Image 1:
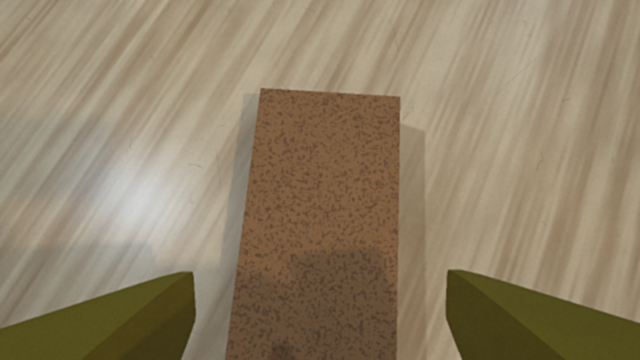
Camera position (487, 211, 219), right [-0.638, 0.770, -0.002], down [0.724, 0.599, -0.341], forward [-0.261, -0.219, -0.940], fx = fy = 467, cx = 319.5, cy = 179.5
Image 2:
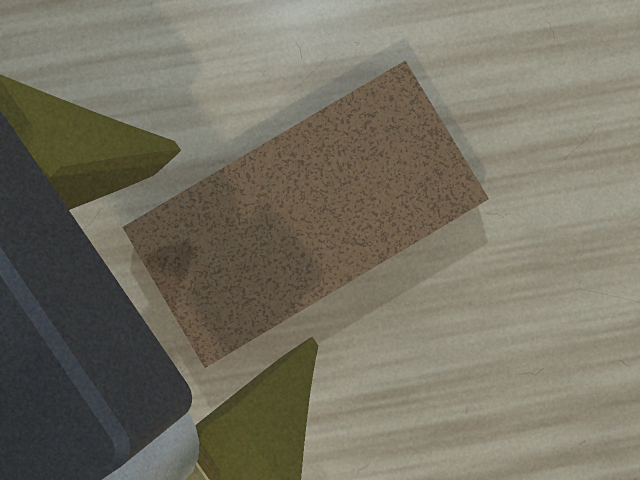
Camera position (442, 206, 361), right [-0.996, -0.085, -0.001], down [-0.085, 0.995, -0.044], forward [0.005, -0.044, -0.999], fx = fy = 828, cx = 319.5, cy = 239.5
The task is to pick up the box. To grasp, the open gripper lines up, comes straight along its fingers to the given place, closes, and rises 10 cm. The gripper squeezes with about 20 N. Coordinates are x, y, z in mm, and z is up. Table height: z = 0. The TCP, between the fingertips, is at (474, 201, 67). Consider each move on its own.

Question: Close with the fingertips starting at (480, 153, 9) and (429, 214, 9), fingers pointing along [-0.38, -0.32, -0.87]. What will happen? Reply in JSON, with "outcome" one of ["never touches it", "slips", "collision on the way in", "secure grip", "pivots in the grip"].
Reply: {"outcome": "secure grip"}

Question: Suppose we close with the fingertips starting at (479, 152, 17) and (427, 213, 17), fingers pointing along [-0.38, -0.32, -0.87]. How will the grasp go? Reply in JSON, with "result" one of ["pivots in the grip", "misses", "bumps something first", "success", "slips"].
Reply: {"result": "success"}

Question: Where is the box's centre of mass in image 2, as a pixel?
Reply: (306, 215)
